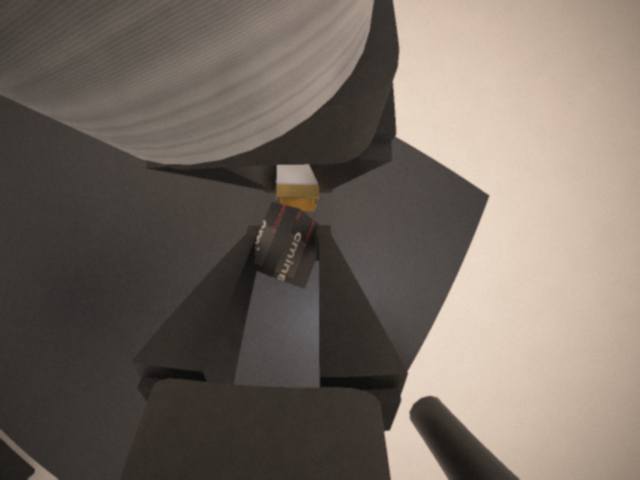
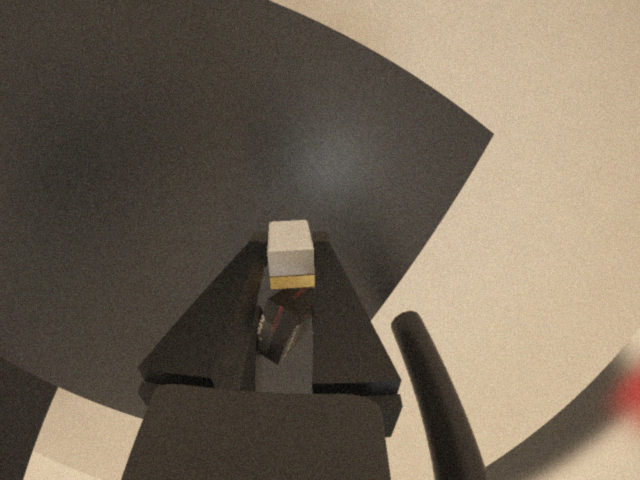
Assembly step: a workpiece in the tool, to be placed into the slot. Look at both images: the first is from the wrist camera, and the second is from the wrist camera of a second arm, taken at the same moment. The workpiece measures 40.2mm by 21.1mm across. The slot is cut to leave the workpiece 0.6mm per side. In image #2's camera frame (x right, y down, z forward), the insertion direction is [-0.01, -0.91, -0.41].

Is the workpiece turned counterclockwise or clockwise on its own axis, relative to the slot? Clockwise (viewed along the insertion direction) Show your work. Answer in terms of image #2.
Across its leading end, its midline runs from (283,287) to (311,303)
Matched to the slot, that would run from (281,291) to (312,299)
So it's rolled about 30° counterclockwise
So: counterclockwise
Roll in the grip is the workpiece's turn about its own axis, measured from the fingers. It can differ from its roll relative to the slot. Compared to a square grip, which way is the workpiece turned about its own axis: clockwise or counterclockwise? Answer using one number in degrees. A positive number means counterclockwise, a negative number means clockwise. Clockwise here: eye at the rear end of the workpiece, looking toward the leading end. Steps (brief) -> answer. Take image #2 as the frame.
Across its leading end, its midline runs from (283,287) to (311,303)
Square in the fingers, that would run from (281,291) to (312,300)
So it's rolled about 26° counterclockwise
So: 26
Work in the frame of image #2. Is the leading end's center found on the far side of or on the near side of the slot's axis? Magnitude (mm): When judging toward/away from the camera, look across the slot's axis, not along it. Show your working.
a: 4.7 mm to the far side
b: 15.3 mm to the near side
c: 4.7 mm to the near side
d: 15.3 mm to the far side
Image #2: leading end at (296,295), slot at (291,269)
Image #1: leading end at (300,216), slot at (297,205)
Let g be the gap along the axis, d the offset away from image #2's camera, and s the offset to the right in image #2
s ≈ 2.7 mm
In image #2 it looks 16.8 mm out along the axis: 0.87 g - 0.49 d = 16.8
In image #1 it looks 7.4 mm out along the axis: 0.98 g + 0.2 d = 7.4
Solving: g = 10.7 mm, d = -15.3 mm
So: b
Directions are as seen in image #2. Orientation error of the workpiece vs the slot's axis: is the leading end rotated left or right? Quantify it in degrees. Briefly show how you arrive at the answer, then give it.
Leading end at (296,295)
30 mm back along its center line: (283,330)
If it were straight, that would be at (298,331)
The difference has a component of 15.6 px left
At about 1.45 px/mm, that's 15.6 / 1.45 = 10.8 mm
Its rear end leans asin(10.8 / 30) = 21° that way, so its leading end points right
So: 21° right
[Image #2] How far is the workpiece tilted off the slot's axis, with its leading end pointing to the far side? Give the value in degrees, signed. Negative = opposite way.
2
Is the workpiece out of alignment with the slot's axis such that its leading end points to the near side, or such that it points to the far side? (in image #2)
far side
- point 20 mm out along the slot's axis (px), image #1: (296,233)
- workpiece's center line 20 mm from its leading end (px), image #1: (289,245)
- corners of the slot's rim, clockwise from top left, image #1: (279,198), (315,198), (311,210), (282,210)
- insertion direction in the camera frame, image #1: [0.00, -1.00, 0.10]
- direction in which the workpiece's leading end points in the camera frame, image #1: [0.36, -0.92, 0.14]
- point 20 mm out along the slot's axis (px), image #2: (292,294)
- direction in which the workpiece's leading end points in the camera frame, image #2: [0.34, -0.88, -0.32]
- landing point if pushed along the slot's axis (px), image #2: (296,281)
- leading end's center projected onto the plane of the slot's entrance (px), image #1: (301,200)
